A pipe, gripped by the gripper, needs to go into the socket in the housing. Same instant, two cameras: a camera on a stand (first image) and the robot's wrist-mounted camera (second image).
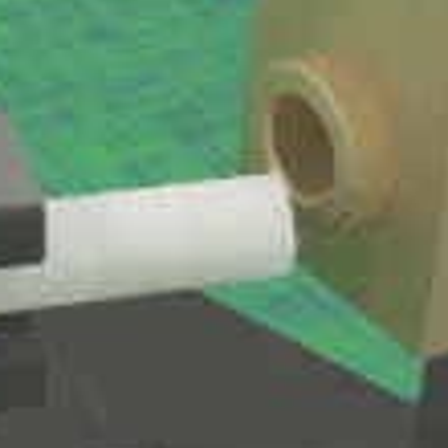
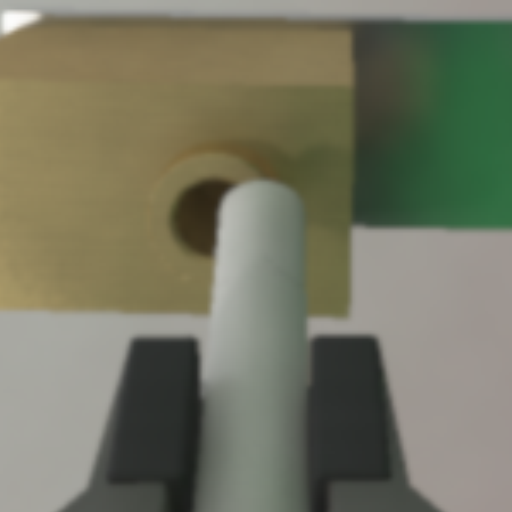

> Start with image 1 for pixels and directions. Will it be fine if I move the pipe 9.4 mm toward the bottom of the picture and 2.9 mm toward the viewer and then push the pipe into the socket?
No. That move goes the wrong way. Swing the pipe's tail end 10.4 degrees toward the bottom of the picture and 17.3 degrees toward the viewer, pivoting on its tip. Shift the pipe 9.4 mm toward the top of the picture and 2.9 mm toward the viewer. Then guide it straight in.
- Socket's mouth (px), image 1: (298, 148)
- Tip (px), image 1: (279, 224)
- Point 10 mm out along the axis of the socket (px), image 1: (242, 166)
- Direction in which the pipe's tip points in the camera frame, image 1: [0.97, -0.12, 0.19]
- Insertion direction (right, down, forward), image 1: [0.84, -0.27, 0.48]
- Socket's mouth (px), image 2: (215, 221)
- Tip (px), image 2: (262, 213)
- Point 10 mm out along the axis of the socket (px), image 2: (207, 245)
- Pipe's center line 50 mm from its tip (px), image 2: (253, 485)
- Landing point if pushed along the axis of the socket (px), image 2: (265, 202)
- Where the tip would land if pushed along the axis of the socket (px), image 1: (308, 215)
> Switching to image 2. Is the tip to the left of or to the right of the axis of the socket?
Right
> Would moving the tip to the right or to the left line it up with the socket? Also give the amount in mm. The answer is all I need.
Left, 7.9 mm
